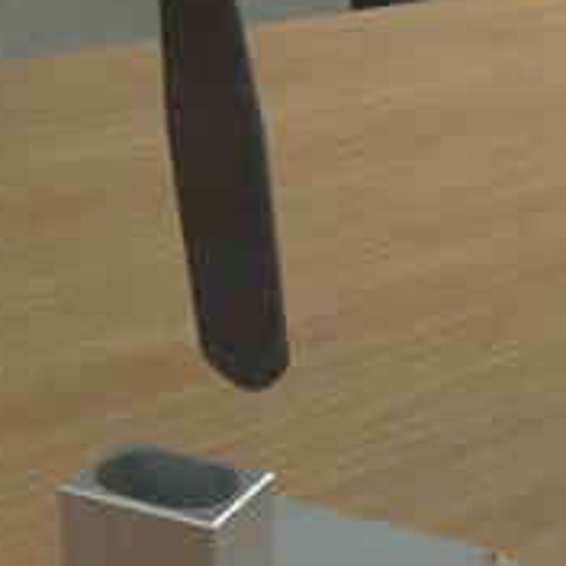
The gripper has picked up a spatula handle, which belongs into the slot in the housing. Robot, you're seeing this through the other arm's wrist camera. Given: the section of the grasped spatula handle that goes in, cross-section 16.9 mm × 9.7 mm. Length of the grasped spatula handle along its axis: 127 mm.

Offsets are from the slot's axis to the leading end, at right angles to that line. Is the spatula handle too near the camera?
No
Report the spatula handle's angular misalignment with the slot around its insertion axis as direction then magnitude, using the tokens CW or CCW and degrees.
CW 21
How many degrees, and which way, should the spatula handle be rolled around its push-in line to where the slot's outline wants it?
21° counterclockwise.
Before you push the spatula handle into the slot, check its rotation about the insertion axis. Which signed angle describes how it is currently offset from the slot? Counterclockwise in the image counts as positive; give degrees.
-21°
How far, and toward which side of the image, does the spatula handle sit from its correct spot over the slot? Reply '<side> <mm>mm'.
right 13mm
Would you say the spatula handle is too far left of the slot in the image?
No
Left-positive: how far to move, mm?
13 mm
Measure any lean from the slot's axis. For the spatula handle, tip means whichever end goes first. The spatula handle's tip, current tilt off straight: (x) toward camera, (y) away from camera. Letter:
y
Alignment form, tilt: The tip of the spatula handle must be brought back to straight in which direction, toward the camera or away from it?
The tip must be brought back 11° toward the camera.
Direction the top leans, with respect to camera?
Toward the camera.
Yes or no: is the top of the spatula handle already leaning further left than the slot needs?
yes
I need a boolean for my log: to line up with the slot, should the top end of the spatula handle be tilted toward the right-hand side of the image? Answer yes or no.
yes
